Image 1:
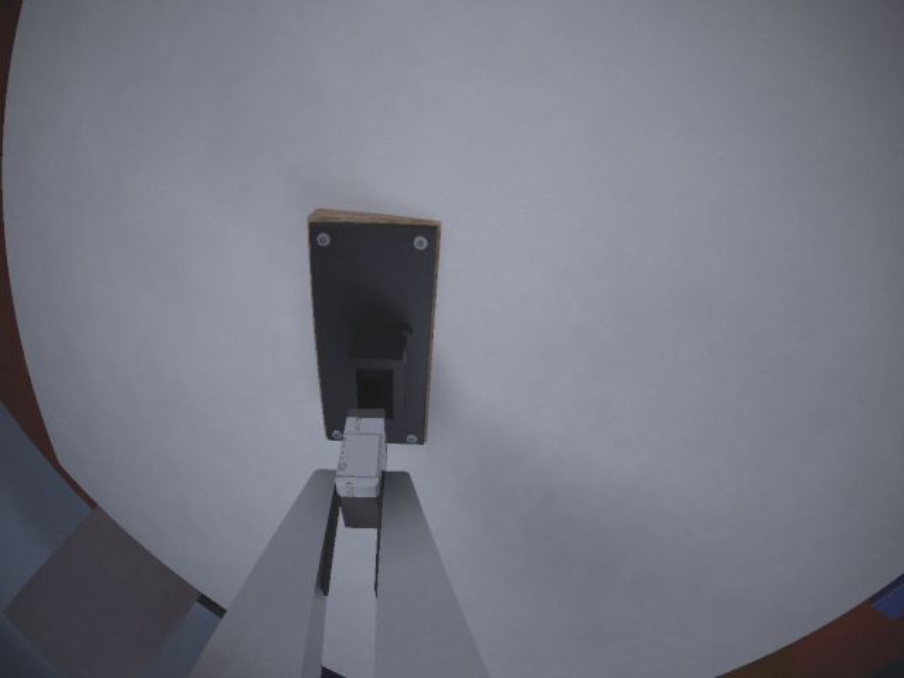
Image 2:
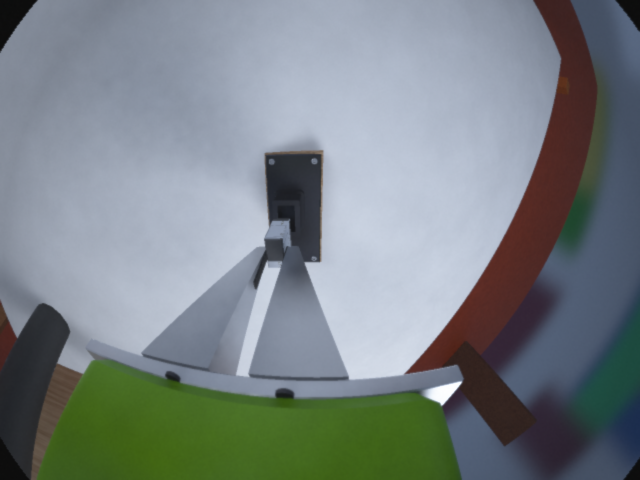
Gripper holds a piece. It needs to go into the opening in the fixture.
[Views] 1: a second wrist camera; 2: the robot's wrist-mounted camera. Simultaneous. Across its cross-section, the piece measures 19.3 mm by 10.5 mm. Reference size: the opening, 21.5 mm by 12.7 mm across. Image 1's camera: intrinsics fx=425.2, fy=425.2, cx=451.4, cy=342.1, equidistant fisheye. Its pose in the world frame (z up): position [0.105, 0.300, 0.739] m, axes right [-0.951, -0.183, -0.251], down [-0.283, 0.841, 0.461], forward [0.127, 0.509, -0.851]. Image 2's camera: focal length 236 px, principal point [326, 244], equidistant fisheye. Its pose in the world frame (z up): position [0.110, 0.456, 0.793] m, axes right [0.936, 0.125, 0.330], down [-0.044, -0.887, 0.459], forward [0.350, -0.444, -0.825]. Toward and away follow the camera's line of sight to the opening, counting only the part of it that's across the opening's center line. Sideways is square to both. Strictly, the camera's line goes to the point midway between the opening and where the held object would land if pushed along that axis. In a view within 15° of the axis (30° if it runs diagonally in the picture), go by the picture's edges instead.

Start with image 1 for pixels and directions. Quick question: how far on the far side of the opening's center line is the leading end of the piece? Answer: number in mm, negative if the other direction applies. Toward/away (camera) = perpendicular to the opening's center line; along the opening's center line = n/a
-0.7

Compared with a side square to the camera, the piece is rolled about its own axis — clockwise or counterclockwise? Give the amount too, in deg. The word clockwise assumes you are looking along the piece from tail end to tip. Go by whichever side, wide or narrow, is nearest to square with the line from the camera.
counterclockwise, 9°

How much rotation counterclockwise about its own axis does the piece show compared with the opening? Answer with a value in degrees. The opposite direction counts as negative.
2
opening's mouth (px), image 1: [375, 394]
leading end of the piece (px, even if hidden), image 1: [369, 432]
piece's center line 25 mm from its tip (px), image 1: [361, 494]
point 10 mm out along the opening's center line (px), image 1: [372, 413]
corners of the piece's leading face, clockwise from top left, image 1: [351, 409], [382, 409], [385, 452], [357, 452]
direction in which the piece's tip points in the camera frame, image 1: [-0.07, -0.50, 0.86]
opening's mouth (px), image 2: [286, 219]
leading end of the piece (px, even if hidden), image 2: [282, 231]
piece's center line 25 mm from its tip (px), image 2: [276, 250]
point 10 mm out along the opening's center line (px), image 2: [284, 224]
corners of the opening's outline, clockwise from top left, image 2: [277, 205], [294, 205], [295, 232], [279, 232]
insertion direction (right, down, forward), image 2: [-0.03, -0.48, 0.88]
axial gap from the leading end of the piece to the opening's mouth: 20.1 mm
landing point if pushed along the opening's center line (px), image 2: [286, 220]
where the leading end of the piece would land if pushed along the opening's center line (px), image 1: [374, 392]
